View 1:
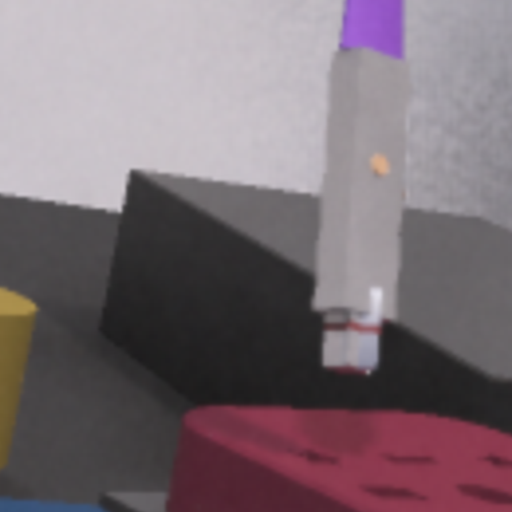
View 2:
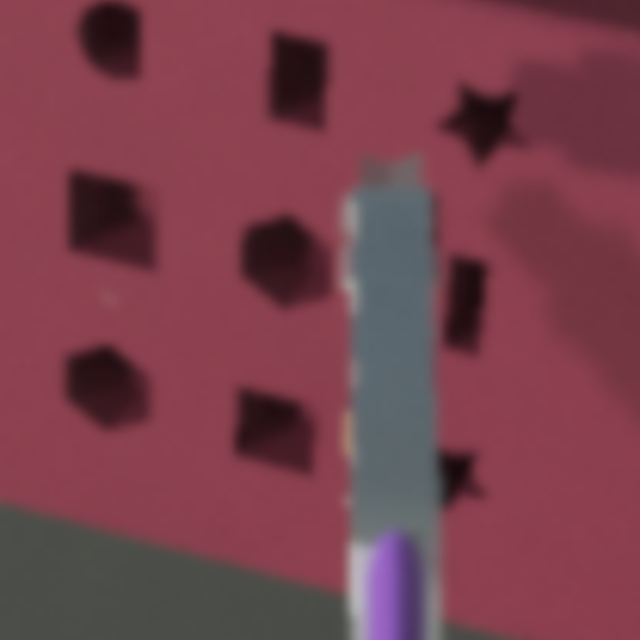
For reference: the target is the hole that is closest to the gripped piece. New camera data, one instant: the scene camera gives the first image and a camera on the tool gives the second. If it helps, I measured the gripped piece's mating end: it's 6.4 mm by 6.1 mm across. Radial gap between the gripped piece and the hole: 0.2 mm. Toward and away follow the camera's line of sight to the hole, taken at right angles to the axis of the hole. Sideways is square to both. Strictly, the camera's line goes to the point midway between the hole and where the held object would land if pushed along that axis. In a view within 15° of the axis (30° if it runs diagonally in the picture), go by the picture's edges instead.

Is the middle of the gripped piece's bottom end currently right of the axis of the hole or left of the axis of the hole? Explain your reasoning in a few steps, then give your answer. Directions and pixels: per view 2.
Tip at [391, 185], hole at [483, 123]
Gap along the axis ≈ 11.6 mm
Pushed straight in, it lands at [445, 113]
Its miss has a component of 36.2 px left
Scale that way ≈ 14.23 px/mm
Offset = 36.2 / 14.23 = 2.5 mm
Answer: left
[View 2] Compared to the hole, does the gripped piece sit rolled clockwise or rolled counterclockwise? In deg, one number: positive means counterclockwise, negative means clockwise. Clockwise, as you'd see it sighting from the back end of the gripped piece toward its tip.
3
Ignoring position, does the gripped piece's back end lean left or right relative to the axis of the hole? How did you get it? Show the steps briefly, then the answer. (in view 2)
Tip at [391, 185]
30 mm back along its center line: [395, 496]
If it were straight, that would be at [218, 412]
The difference has a component of 193.0 px right
At about 17.31 px/mm, that's 193.0 / 17.31 = 11.1 mm
Its back end leans asin(11.1 / 30) = 22° that way, so its tip points left
Answer: right
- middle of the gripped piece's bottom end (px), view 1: [350, 369]
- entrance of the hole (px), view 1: [317, 457]
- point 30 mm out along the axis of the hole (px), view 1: [366, 212]
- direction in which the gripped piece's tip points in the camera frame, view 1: [-0.09, 0.96, -0.27]
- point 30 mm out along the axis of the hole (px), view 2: [334, 328]
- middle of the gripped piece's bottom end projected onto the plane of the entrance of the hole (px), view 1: [331, 464]
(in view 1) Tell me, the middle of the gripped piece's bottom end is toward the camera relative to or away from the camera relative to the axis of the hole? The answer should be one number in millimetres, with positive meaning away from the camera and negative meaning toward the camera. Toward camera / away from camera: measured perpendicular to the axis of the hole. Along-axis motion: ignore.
-2.2
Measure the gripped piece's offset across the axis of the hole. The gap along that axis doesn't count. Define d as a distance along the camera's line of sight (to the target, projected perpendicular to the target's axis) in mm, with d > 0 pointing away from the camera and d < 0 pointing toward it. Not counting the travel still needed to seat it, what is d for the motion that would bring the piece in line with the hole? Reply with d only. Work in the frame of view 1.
2.2
